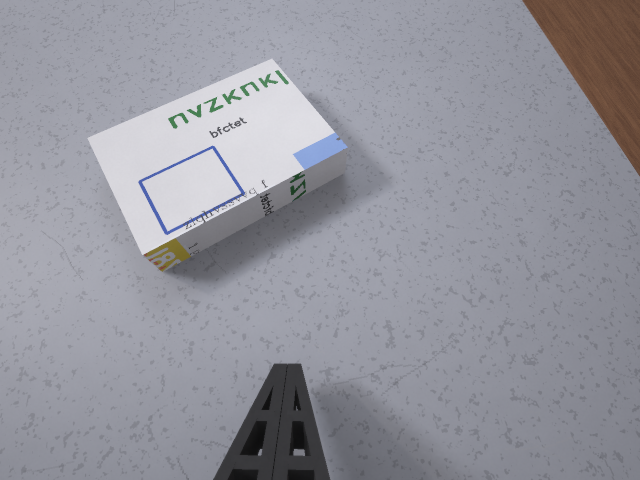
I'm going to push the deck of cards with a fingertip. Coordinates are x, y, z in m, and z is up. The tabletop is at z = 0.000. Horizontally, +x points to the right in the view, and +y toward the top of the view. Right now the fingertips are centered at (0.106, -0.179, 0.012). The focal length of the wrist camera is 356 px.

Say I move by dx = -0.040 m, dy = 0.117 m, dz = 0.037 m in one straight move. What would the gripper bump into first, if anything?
Nothing

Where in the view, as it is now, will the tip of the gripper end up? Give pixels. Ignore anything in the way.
(180, 12)

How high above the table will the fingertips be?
0.049 m

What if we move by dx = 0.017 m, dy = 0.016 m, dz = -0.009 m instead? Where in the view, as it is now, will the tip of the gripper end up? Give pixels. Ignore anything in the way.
(339, 324)

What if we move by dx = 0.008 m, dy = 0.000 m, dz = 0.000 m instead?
(315, 370)

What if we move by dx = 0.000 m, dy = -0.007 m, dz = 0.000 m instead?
(287, 396)

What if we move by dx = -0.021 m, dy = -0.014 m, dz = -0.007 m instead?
(222, 418)
